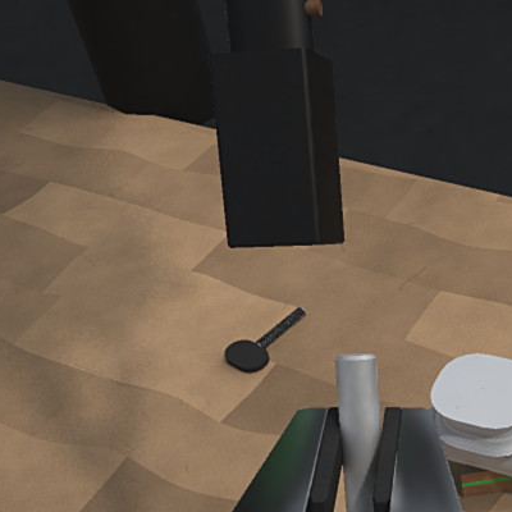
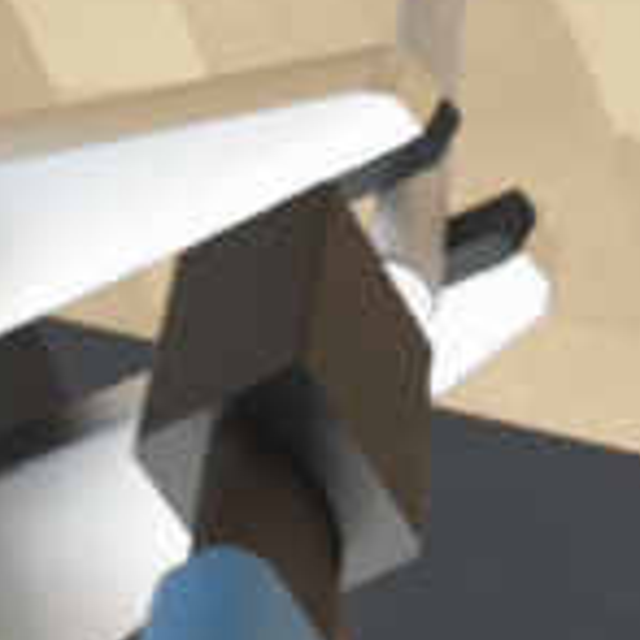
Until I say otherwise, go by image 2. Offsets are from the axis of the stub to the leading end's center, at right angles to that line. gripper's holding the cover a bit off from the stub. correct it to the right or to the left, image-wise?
to the right

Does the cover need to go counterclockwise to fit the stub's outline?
Yes

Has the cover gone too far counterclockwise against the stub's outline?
No

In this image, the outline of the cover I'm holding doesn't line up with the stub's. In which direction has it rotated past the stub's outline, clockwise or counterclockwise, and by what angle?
Clockwise, 13°.

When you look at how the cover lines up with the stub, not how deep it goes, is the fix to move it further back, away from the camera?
Yes
